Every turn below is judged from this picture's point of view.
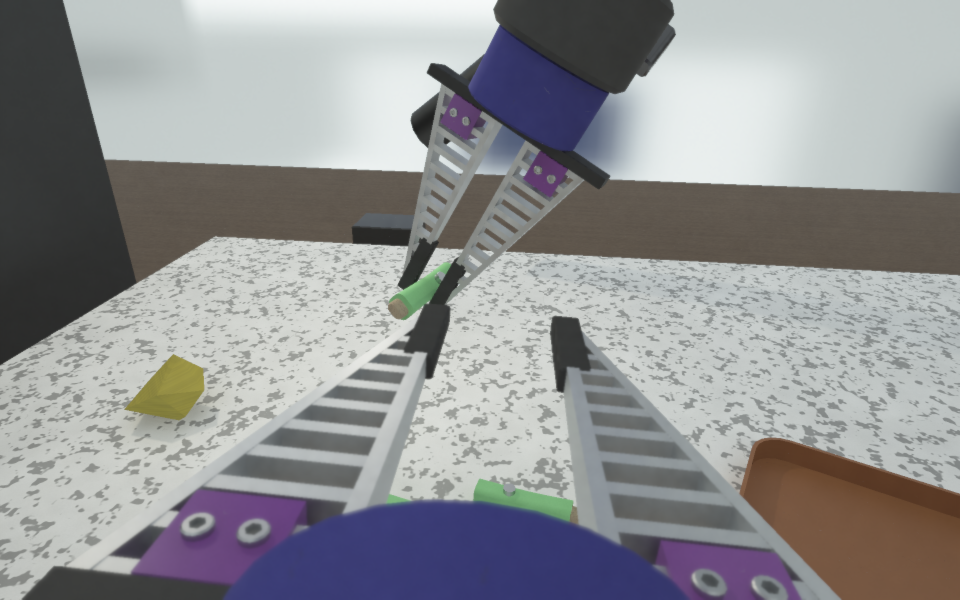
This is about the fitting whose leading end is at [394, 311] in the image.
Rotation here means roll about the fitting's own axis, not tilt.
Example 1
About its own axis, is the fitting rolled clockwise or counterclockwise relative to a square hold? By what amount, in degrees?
clockwise, 18°
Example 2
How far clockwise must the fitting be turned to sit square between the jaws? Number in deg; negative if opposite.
-18
